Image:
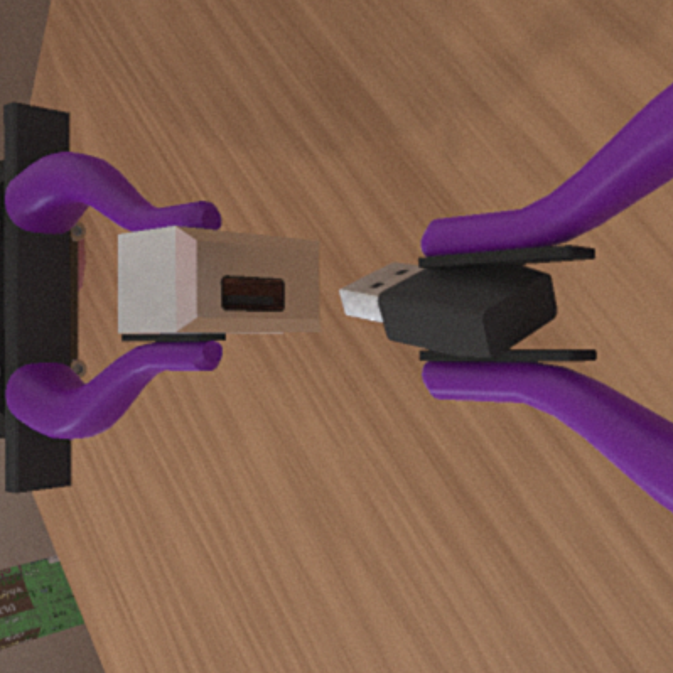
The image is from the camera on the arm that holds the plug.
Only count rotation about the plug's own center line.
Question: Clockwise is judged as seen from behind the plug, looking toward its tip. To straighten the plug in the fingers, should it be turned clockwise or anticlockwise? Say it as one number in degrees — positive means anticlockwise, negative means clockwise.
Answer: -25
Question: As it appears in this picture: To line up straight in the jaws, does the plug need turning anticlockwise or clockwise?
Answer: clockwise
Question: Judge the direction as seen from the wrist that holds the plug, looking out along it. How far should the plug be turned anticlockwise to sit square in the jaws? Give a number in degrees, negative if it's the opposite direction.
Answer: -25
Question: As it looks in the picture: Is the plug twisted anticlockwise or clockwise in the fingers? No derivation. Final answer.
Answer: anticlockwise
